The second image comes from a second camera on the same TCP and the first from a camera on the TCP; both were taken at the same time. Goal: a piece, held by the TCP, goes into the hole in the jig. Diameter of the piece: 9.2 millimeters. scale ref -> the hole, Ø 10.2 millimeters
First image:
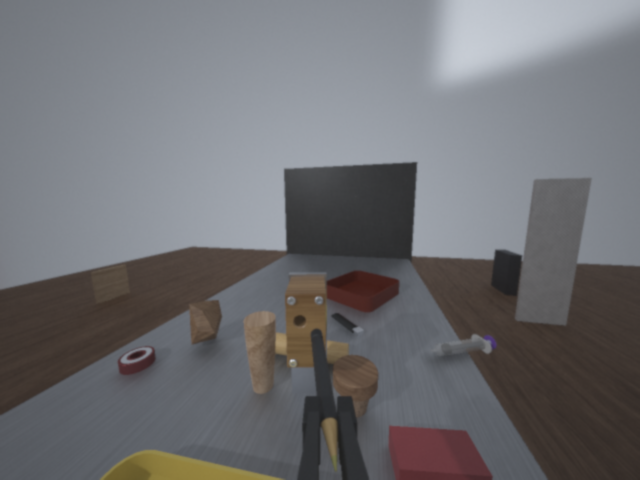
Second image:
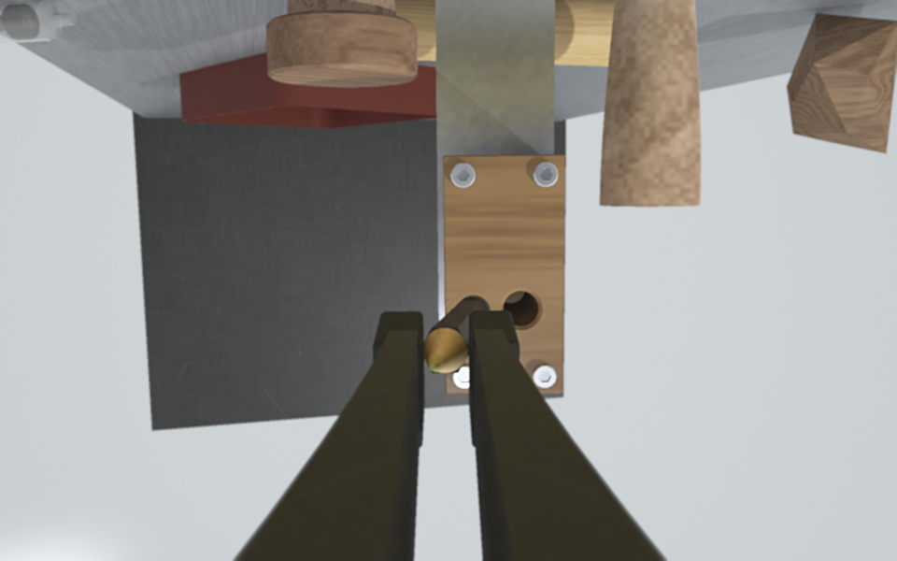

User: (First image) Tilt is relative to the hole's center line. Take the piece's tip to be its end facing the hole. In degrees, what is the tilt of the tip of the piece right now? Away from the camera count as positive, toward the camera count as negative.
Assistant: -4°
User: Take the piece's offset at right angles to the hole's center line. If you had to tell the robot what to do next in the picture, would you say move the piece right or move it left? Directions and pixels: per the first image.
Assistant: I'd say move it left.
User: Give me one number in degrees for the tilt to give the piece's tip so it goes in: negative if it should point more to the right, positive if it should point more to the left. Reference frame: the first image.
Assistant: -6°
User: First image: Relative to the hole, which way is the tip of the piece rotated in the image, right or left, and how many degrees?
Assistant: Left, 6 degrees
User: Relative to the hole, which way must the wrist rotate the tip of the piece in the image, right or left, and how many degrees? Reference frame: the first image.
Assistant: Right, 6 degrees
